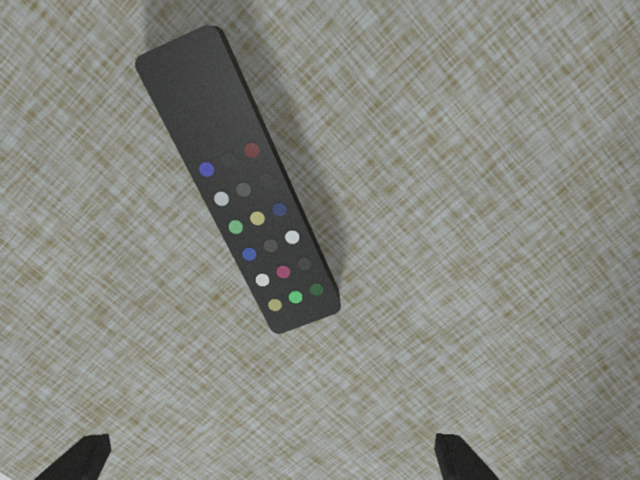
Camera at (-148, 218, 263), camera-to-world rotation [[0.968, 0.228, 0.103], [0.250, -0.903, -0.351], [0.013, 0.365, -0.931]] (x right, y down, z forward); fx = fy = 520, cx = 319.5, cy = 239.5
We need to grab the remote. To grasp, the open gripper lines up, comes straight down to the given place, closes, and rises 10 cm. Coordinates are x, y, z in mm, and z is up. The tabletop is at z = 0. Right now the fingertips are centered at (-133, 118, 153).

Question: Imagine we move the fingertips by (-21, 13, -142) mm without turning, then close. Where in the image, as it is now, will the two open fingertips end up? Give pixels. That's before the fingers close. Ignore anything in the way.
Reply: (173, 210) and (342, 211)

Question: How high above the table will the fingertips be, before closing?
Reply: 11 mm

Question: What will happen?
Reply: It's held firmly, and lifts cleanly.

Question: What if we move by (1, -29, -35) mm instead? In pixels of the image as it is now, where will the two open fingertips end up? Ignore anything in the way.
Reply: (140, 431) and (387, 431)

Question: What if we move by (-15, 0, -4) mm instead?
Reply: (58, 420) and (378, 420)
